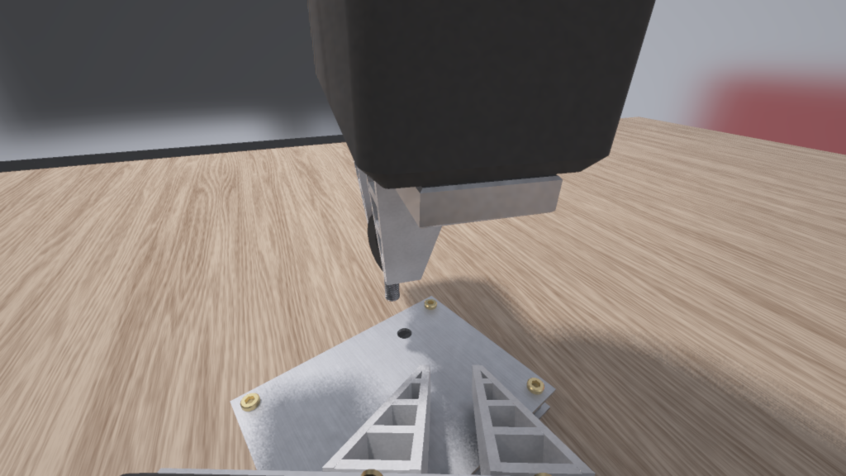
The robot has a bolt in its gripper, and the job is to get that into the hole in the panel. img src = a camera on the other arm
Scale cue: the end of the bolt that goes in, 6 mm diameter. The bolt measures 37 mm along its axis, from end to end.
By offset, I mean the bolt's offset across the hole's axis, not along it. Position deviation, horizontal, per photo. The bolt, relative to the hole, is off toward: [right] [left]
Left
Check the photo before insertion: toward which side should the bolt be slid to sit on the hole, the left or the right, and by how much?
The right, 4.8 mm
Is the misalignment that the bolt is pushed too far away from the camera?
No
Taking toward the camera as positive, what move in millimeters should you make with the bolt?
-5.5 mm
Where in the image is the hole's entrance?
(404, 333)
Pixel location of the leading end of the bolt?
(392, 297)
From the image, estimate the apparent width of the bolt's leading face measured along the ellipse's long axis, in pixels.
15 px
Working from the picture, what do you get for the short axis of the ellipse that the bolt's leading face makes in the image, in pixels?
9 px
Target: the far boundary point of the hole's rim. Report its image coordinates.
(404, 328)
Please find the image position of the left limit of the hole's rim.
(397, 333)
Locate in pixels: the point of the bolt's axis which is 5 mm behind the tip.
(392, 286)
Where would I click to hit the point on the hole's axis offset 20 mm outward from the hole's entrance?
(404, 298)
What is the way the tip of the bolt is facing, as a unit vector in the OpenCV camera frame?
[-0.01, 0.88, 0.47]
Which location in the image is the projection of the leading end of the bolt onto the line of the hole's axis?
(404, 288)
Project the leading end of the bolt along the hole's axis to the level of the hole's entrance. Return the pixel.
(393, 342)
